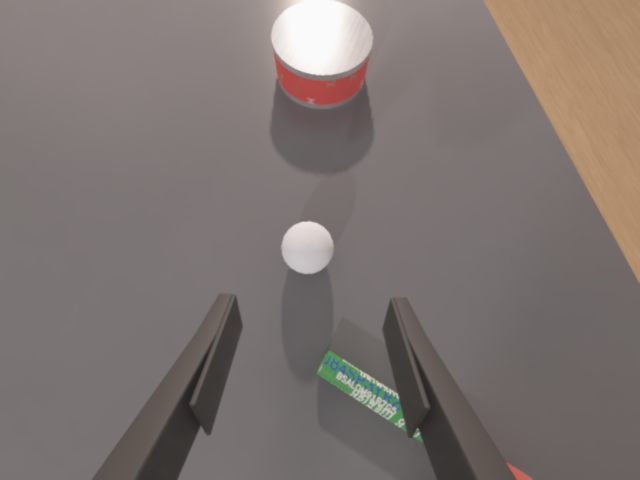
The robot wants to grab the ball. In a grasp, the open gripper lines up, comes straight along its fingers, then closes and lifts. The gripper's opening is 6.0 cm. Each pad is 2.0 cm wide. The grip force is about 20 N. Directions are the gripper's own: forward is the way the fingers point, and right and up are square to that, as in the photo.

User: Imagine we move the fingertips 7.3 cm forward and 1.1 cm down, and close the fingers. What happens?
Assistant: It's held firmly, and lifts cleanly.

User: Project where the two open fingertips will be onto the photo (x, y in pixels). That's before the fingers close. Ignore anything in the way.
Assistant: [270, 236] and [358, 238]

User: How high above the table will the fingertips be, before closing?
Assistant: 2.7 cm
